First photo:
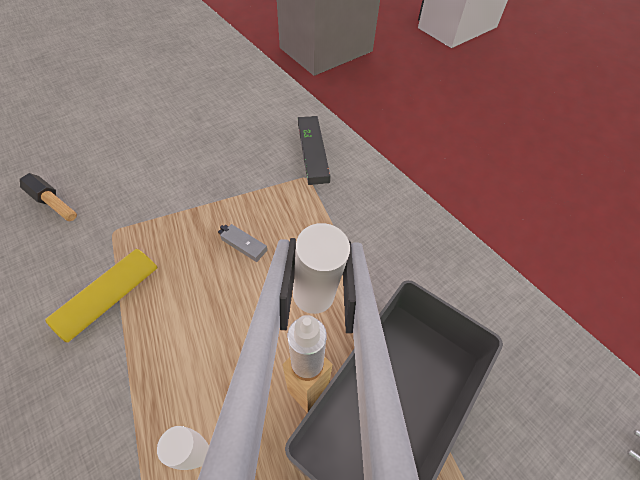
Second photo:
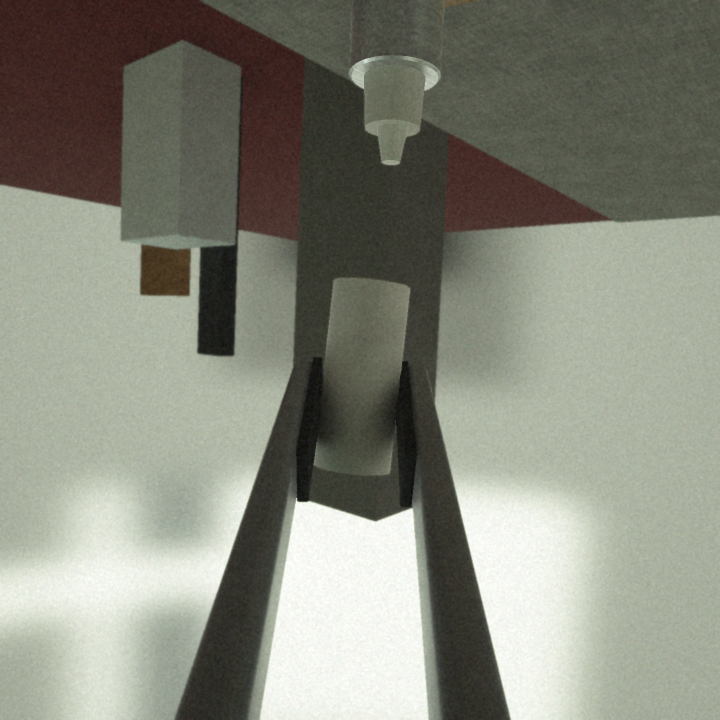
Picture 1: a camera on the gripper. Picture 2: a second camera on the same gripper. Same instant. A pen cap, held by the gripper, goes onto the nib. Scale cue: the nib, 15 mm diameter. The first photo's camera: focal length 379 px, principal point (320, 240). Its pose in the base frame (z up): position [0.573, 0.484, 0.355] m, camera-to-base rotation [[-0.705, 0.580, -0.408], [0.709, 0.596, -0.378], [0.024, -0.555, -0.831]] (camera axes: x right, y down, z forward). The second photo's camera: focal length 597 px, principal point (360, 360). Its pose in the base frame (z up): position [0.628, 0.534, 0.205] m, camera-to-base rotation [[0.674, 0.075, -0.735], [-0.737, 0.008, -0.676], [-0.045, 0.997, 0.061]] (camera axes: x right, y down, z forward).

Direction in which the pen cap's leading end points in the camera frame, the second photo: [0.11, -0.99, 0.01]
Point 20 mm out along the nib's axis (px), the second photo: (386, 244)
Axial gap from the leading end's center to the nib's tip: 29.6 mm
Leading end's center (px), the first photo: (313, 293)
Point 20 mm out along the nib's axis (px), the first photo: (306, 305)
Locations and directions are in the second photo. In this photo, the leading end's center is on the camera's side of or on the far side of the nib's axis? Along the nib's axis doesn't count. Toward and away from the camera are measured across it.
Far side
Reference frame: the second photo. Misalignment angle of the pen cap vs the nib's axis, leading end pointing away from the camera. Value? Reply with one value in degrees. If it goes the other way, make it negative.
4.4
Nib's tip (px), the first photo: (306, 321)
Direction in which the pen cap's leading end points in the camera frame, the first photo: [-0.09, 0.49, 0.87]
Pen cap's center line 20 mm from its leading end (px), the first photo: (317, 276)
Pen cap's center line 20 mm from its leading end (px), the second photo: (363, 363)
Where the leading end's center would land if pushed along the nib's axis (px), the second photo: (377, 163)
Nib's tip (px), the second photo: (390, 162)
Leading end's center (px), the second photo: (372, 284)
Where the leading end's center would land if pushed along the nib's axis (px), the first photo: (313, 318)
